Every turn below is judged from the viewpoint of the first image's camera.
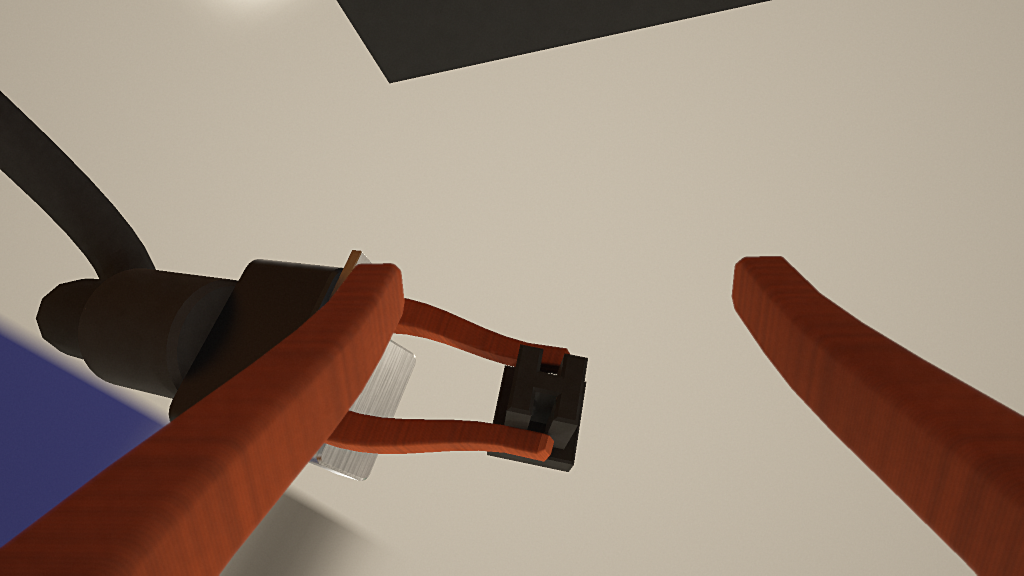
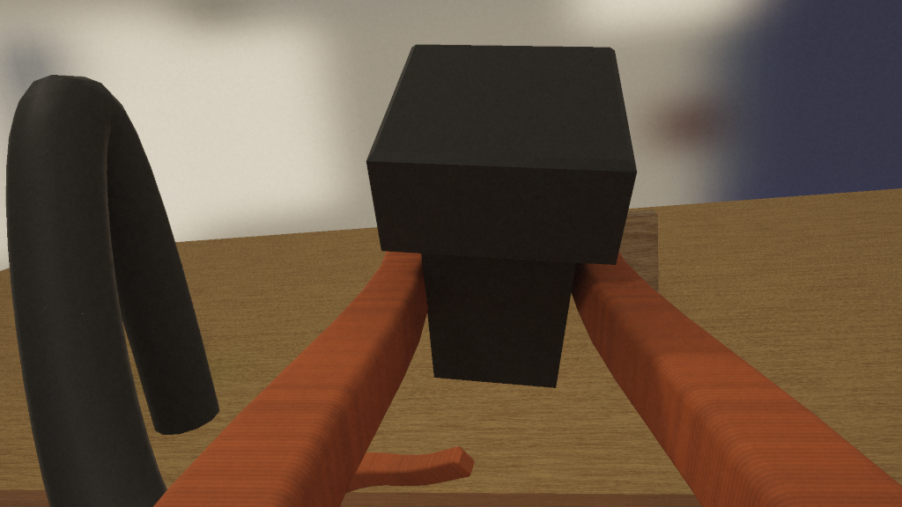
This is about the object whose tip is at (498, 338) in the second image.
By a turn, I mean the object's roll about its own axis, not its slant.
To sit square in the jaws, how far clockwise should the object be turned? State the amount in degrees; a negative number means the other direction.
6
